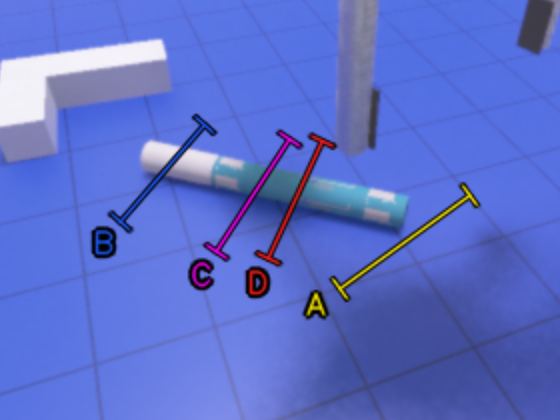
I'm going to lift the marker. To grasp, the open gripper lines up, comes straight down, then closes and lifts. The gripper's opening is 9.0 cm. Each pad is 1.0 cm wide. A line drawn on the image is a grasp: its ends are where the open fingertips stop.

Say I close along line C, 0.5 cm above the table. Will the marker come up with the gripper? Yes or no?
Yes
